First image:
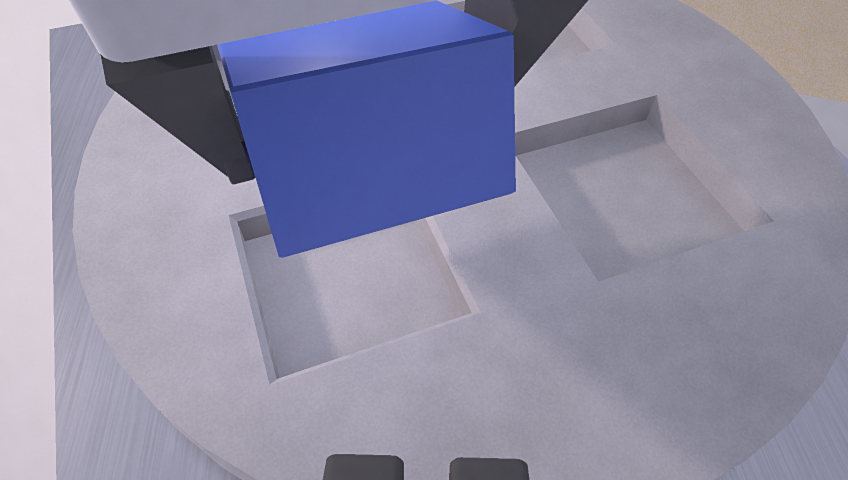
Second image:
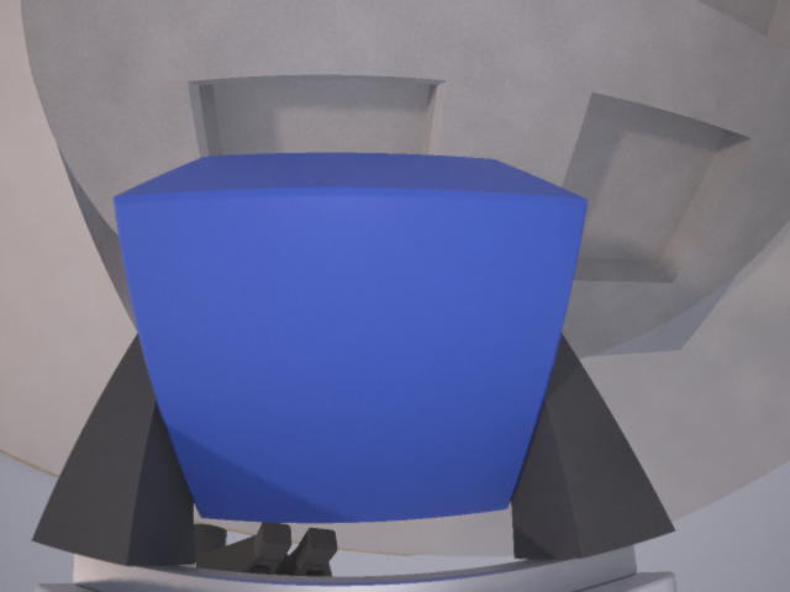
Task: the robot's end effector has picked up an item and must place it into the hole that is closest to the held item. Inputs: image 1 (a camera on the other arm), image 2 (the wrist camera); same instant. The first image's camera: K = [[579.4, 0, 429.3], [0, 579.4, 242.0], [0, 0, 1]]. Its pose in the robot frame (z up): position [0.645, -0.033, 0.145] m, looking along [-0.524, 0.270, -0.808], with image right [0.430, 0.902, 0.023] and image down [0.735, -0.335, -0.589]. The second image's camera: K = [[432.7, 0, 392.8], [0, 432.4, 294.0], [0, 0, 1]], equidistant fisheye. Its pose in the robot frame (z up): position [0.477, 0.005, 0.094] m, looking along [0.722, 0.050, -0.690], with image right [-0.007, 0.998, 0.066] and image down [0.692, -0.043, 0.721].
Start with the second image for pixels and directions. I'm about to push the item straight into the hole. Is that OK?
No. Tilt the item's back end 21° farther from the camera, pivoting on its leading end. Shift the item 0.0094 m left. Then push it straight in.
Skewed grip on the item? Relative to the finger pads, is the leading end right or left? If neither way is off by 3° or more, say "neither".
neither
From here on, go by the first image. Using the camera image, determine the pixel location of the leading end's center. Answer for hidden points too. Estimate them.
(370, 176)
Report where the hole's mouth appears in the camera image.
(348, 261)
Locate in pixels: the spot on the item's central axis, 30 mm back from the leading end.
(351, 65)
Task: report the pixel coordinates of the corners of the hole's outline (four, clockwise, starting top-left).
(235, 217), (404, 172), (472, 309), (275, 376)
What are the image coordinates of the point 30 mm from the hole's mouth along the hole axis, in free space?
(338, 201)
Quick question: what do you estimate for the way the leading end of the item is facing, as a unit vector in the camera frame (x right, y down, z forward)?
[0.10, 0.83, 0.55]
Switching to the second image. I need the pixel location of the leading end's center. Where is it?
(348, 288)
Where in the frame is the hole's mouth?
(316, 185)
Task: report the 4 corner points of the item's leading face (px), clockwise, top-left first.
(209, 159), (489, 162), (460, 389), (237, 392)
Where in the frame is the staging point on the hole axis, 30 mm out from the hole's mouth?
(307, 256)
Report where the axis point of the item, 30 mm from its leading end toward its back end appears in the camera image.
(351, 368)
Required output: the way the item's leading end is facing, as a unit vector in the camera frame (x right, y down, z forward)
[-0.11, -0.42, 0.90]
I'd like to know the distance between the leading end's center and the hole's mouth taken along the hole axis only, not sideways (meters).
0.0385 m
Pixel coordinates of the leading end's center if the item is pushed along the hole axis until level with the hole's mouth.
(349, 191)
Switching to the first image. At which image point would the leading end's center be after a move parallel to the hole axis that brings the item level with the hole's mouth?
(377, 257)
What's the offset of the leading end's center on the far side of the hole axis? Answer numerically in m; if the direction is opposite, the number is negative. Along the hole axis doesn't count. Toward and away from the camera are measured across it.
0.0003
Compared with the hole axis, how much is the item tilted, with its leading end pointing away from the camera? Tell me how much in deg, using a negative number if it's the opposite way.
-21
